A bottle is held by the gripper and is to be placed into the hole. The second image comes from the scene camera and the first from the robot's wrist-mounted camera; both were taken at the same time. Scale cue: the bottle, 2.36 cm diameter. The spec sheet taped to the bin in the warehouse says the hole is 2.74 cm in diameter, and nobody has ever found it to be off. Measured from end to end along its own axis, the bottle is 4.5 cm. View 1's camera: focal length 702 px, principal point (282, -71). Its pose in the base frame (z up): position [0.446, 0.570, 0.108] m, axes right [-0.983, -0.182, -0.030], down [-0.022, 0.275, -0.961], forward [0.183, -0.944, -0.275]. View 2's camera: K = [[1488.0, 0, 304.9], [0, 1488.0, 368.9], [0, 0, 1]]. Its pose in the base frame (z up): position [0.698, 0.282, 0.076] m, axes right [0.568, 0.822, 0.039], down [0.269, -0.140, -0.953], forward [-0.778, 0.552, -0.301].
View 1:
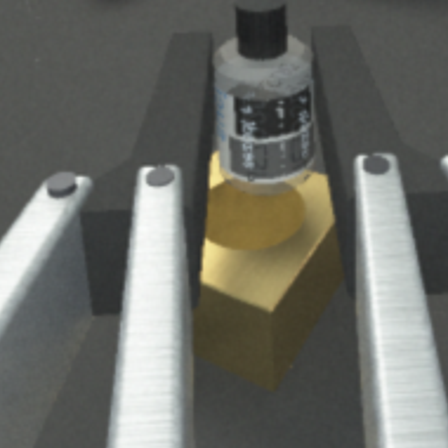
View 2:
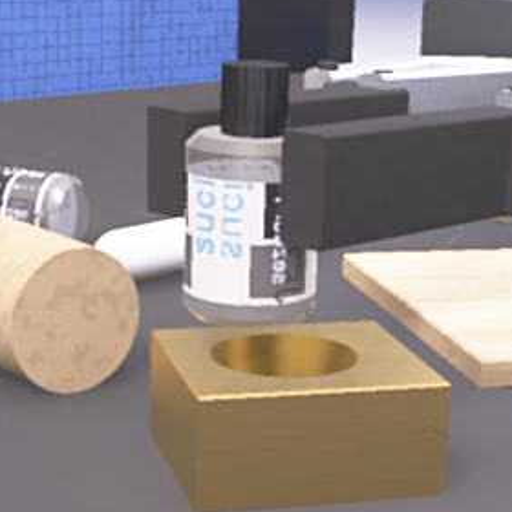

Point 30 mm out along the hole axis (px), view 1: (244, 99)
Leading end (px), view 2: (248, 313)
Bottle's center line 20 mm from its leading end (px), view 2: (251, 204)
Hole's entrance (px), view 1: (249, 210)
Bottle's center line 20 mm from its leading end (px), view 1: (264, 97)
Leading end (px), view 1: (267, 170)
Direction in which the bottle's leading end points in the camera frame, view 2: [-0.04, 0.95, 0.30]
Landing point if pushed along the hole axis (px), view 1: (268, 196)
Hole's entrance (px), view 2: (284, 354)
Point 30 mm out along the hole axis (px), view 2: (290, 192)
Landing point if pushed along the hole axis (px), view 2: (247, 353)
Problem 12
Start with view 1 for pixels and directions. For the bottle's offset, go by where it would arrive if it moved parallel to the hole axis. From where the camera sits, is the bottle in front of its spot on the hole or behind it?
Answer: behind
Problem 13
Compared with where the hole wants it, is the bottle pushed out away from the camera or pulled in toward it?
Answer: Pushed out
